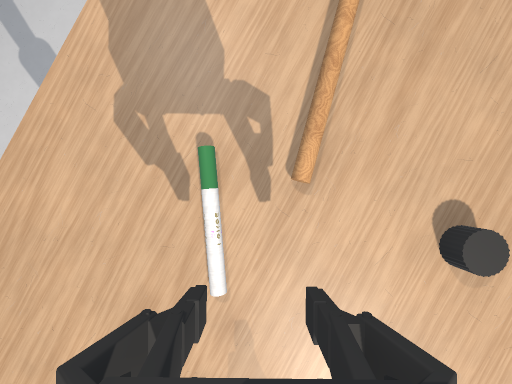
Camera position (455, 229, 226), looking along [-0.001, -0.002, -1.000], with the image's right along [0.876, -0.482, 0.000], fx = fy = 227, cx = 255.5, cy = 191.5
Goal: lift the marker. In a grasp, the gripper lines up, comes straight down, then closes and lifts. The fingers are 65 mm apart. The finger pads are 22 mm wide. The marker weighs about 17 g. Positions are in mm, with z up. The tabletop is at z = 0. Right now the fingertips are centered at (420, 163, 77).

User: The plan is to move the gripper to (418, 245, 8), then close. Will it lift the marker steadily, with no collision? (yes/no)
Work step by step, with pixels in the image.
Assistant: Open fingertips: (179, 195) and (247, 195)
Their height above the table: 8 mm
Way in: clear.
The fingers overlap it by 8 mm from their tips.
Width at the pads: 17 mm
Once gripped, the pads press on it about 5° from head-on.
Weight: about 17 g
Center of mass: (212, 219), 25 mm horizontally from the middle of where it's gripped
The pads can hold that.
Answer: yes

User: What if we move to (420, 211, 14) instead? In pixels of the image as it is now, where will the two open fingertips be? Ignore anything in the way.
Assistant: (196, 225) and (266, 226)

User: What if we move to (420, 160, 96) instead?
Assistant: (202, 325) and (315, 326)

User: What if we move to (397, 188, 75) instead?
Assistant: (160, 286) and (257, 287)

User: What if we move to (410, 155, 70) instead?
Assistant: (202, 317) and (296, 318)

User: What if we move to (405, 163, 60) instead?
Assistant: (194, 302) and (283, 303)

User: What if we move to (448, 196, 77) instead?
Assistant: (221, 239) and (320, 240)

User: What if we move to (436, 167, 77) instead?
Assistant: (225, 286) and (324, 288)
